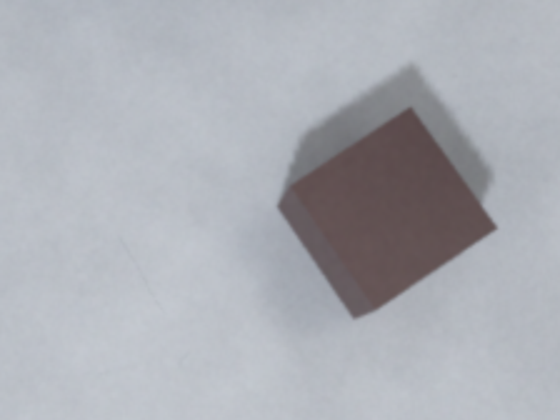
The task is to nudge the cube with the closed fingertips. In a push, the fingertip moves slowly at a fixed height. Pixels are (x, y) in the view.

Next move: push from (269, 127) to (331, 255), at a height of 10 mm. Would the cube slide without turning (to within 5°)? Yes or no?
No
